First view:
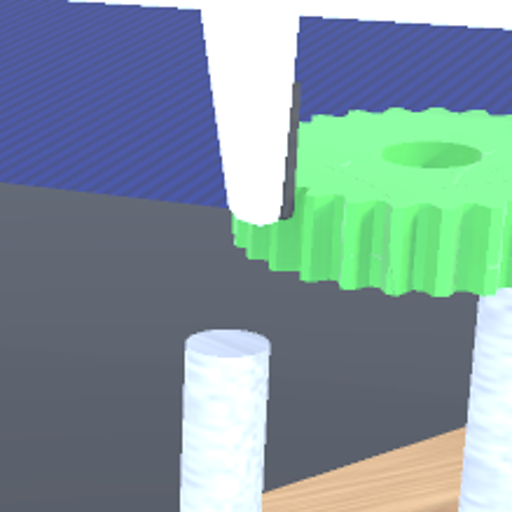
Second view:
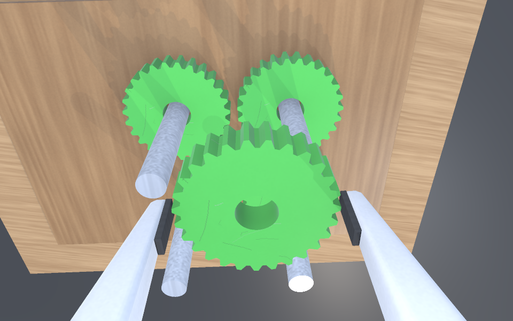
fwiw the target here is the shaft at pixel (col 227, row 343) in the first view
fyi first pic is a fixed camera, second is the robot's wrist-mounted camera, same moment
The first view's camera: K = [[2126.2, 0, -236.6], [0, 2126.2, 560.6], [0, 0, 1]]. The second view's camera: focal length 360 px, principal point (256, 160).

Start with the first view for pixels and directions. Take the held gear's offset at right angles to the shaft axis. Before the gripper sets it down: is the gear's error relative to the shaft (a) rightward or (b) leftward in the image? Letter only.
a

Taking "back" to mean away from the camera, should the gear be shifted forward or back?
forward
